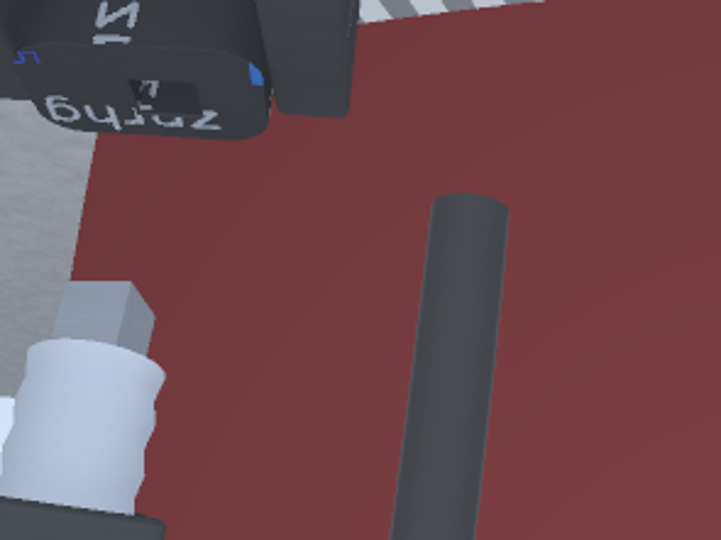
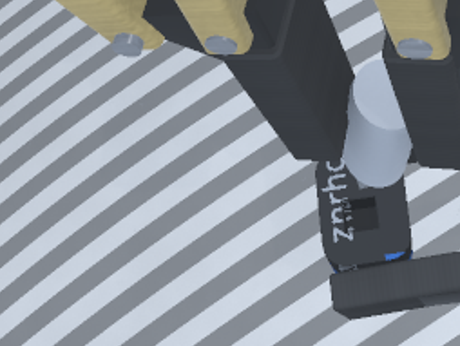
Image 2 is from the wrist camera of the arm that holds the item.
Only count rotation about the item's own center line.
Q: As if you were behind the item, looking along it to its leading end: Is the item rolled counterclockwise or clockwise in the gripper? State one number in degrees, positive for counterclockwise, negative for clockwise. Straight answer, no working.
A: 27.2
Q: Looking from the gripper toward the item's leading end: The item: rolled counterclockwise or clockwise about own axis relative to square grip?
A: Counterclockwise
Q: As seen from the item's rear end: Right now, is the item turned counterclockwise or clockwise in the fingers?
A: Counterclockwise
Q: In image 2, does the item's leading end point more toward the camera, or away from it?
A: Away
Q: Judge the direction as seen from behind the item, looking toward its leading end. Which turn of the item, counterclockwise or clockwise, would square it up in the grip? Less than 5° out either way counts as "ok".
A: Clockwise
